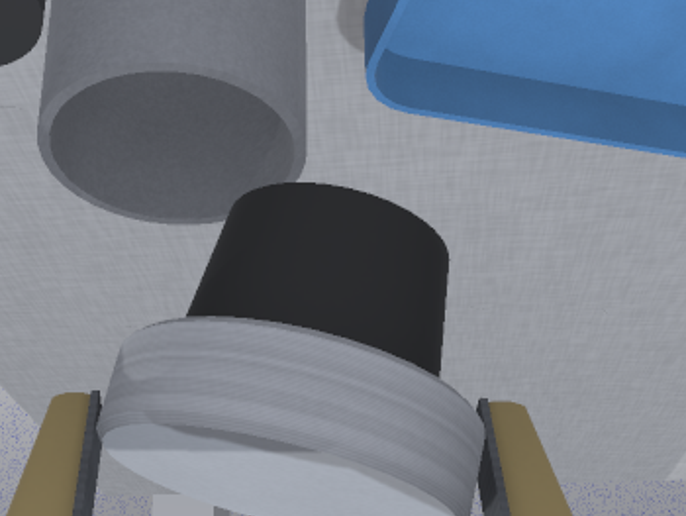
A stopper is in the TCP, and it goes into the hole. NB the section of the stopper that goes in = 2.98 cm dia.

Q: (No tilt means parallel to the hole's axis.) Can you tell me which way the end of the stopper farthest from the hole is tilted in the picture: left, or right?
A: Left

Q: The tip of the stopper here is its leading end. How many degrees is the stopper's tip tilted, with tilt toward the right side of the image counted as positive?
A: 13°

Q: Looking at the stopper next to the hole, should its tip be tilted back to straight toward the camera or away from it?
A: Its tip should be tilted back away from the camera.

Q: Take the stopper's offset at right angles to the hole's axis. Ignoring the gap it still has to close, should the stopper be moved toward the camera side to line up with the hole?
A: No

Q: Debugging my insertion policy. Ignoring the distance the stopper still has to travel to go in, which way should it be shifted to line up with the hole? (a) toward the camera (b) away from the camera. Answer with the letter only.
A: b

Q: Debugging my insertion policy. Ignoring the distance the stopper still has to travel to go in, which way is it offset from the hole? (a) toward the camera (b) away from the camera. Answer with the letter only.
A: a

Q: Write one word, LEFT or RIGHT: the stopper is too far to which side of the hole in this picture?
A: RIGHT
